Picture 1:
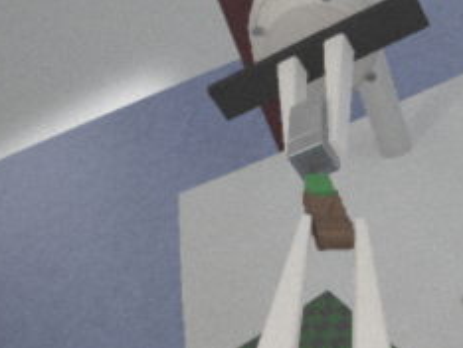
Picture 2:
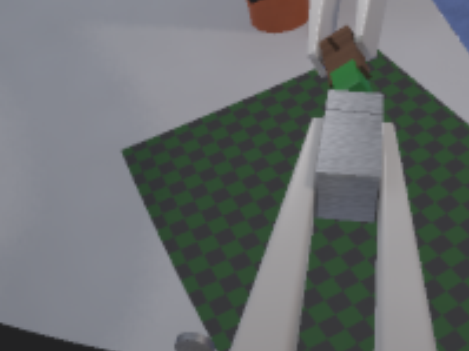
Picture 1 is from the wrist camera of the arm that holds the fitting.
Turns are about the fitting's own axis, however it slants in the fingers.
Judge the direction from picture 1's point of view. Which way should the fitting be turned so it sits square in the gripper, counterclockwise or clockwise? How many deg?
counterclockwise, 5 degrees

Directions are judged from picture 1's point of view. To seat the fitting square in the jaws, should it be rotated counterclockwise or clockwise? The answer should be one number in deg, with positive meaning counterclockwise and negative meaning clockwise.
5

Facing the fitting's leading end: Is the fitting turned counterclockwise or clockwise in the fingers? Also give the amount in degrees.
counterclockwise, 5 degrees
